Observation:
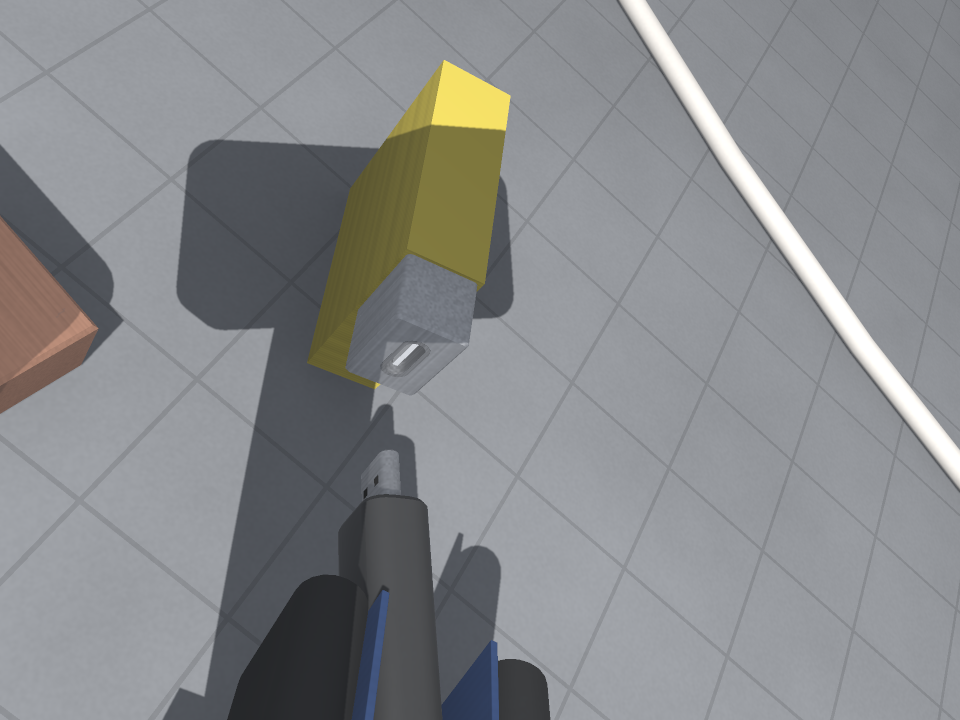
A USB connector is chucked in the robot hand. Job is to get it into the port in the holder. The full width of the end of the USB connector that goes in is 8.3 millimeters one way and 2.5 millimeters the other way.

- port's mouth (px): x=404, y=359
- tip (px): x=379, y=463
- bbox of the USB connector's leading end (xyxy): [361, 448, 398, 477]
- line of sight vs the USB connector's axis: 64°

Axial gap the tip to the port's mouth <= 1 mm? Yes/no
no
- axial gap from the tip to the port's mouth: 16.1 mm
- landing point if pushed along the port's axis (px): x=399, y=354

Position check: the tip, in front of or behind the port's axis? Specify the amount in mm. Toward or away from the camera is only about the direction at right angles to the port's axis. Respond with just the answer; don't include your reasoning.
0.8 mm in front

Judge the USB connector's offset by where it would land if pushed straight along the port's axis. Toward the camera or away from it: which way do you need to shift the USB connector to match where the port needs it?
Away

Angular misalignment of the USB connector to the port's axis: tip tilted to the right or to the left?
left

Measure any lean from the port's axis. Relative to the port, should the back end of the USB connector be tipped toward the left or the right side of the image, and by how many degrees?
Toward the left side, 12 degrees

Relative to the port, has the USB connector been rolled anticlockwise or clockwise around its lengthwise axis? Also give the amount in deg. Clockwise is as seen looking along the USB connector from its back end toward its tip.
4° anticlockwise

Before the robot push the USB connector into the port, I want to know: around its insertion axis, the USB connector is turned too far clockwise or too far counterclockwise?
Too far counterclockwise
